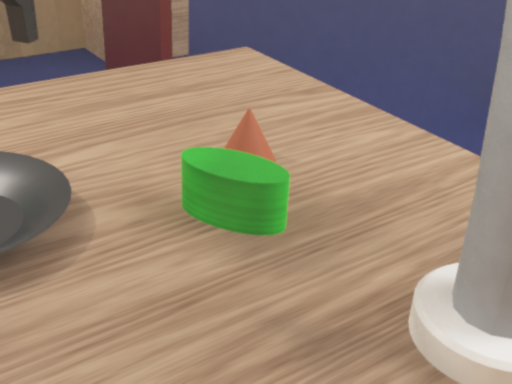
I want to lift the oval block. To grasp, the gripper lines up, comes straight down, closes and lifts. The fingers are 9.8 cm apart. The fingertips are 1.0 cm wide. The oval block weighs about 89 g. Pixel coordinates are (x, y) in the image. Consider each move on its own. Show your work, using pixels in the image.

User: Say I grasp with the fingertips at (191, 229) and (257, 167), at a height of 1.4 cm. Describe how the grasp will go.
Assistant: Way in: clear.
The fingers overlap it by 2.6 cm from their tips.
Width at the pads: 3.9 cm
Once gripped, the pads press on it head-on.
Weight: about 89 g
Center of mass: (233, 190), 0.5 cm horizontally from the middle of where it's gripped
The pads can hold that.
Answer: It's held firmly, and lifts cleanly.

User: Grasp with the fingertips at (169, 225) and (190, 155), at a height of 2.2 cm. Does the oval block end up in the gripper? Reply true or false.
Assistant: Way in: clear.
The fingers overlap it by 1.8 cm from their tips.
They meet a corner or a slope.
That's too steep for friction to hold.
Answer: false

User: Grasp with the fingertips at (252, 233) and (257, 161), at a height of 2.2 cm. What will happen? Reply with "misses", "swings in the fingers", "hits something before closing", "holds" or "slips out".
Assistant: Way in: clear.
The fingers overlap it by 1.8 cm from their tips.
Width at the pads: 4.0 cm
Once gripped, the pads press on it about 10° from head-on.
Weight: about 89 g
Center of mass: (233, 190), 1.5 cm horizontally from the middle of where it's gripped
The pads can hold that.
Answer: holds

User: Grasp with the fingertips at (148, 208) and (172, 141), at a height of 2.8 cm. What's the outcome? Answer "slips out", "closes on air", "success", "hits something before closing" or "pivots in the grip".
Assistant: Way in: clear.
Between the pads: nothing. They close 0.8 cm to the side of it.
Answer: closes on air

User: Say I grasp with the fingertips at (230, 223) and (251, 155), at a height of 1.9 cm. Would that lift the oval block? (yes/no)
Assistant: Way in: clear.
The fingers overlap it by 2.1 cm from their tips.
Width at the pads: 4.0 cm
Once gripped, the pads press on it about 5° from head-on.
Weight: about 89 g
Center of mass: (233, 190), 0.5 cm horizontally from the middle of where it's gripped
The pads can hold that.
Answer: yes

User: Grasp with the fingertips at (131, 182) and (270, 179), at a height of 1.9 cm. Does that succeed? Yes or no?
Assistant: Way in: clear.
The fingers overlap it by 2.1 cm from their tips.
They meet a corner or a slope.
That's too steep for friction to hold.
Answer: No
